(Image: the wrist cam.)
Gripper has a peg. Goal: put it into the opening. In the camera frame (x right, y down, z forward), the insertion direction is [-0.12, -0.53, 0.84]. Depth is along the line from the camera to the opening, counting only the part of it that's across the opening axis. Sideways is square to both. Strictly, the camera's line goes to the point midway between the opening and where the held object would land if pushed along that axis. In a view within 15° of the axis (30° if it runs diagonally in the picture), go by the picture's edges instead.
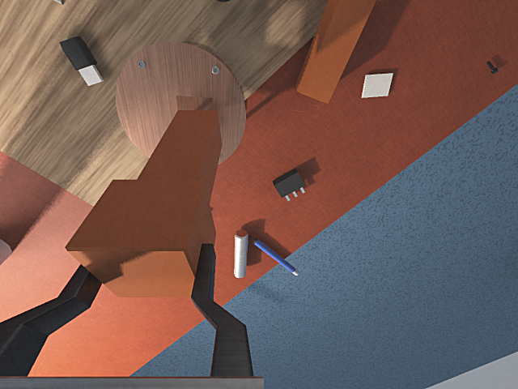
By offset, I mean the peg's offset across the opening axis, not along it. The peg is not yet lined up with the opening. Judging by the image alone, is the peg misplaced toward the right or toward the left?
Toward the right
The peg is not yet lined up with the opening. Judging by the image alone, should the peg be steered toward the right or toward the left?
Toward the left
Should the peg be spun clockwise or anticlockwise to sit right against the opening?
clockwise
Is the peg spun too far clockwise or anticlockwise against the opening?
anticlockwise
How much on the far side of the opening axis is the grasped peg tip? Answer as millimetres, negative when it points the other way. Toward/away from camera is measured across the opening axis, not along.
1
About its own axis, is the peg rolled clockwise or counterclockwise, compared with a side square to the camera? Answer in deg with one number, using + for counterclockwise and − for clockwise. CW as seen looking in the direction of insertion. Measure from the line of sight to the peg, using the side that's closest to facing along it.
28
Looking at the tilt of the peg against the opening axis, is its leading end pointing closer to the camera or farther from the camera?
Closer
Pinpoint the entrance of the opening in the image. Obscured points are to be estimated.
[195, 115]
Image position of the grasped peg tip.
[201, 128]
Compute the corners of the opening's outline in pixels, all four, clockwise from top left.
[175, 95], [212, 97], [213, 133], [179, 131]
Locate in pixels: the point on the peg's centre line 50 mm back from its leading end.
[187, 165]
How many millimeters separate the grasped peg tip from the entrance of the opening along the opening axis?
Can't tell exactly from this far: probably 21 to 44 mm. A closer look would help.
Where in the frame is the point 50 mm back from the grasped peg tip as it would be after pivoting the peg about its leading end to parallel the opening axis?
[193, 151]
